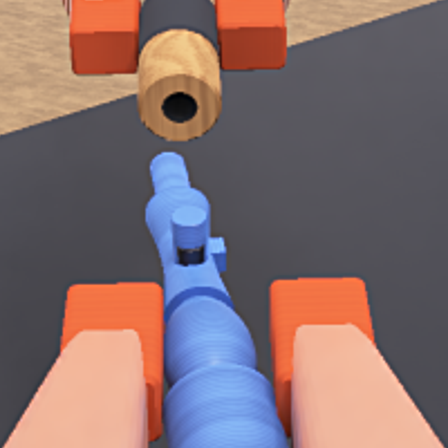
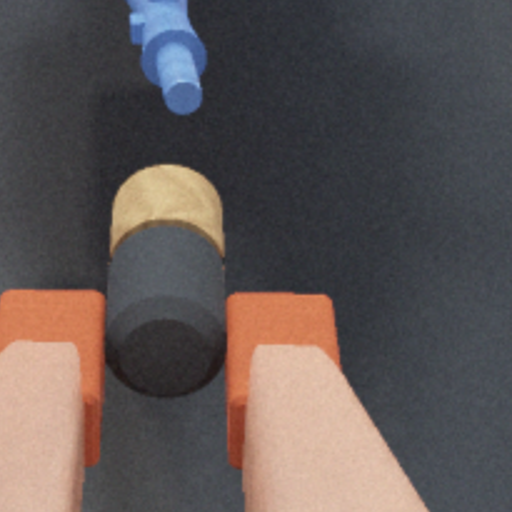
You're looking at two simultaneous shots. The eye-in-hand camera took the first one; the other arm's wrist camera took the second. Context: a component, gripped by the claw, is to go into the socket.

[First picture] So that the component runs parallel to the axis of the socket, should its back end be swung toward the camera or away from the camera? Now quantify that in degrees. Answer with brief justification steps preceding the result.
Leading end at [167, 166]
30 mm back along its center line: [204, 338]
If it were straight, that would be at [169, 341]
The difference has a component of 1.7 px toward the camera
At about 8.07 px/mm, that's 1.7 / 8.07 = 0.2 mm
Its back end leans asin(0.2 / 30) = 0° that way
So: 0°
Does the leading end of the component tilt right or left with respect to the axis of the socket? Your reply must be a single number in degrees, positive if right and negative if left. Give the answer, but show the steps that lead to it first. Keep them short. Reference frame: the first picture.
Leading end at [167, 166]
30 mm back along its center line: [204, 338]
If it were straight, that would be at [169, 341]
The difference has a component of 34.9 px right
At about 10.5 px/mm, that's 34.9 / 10.5 = 3.3 mm
Its back end leans asin(3.3 / 30) = 6° that way, so its leading end points left
So: -6
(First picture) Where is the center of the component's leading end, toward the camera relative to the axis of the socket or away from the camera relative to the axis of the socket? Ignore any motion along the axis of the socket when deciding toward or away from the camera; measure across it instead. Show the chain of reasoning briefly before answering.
The first picture: leading end at [167, 166], socket at [179, 107]
The second picture: leading end at [183, 98], socket at [167, 210]
Let g be the gap along the axis, d the offset away from the first picture's camera, and s the offset to the right in the first picture
s ≈ -1.5 mm
In the first picture it looks 6.5 mm out along the axis: 0.53 g + 0.85 d + 0.01 s = 6.5
In the second picture it looks 11.4 mm out along the axis: 0.5 g - 0.87 d - 0.02 s = 11.4
Solving: g = 17.3 mm, d = -3.1 mm
So: Toward
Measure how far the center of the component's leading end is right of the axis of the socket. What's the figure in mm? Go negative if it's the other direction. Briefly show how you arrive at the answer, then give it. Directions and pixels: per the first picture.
Leading end at [167, 166], socket at [179, 107]
Gap along the axis ≈ 17.4 mm
Pushed straight in, it lands at [166, 85]
Its miss has a component of 12.7 px left
Scale that way ≈ 8.32 px/mm
Offset = 12.7 / 8.32 = 1.5 mm
So: -1.5
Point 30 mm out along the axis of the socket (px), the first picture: [183, 257]
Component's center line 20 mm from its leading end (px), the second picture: [163, 17]
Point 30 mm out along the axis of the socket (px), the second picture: [169, 72]
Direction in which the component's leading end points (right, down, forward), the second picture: [0.11, 0.50, -0.86]
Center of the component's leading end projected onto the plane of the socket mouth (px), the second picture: [183, 181]
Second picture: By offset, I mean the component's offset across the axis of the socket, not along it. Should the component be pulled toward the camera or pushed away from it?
pushed
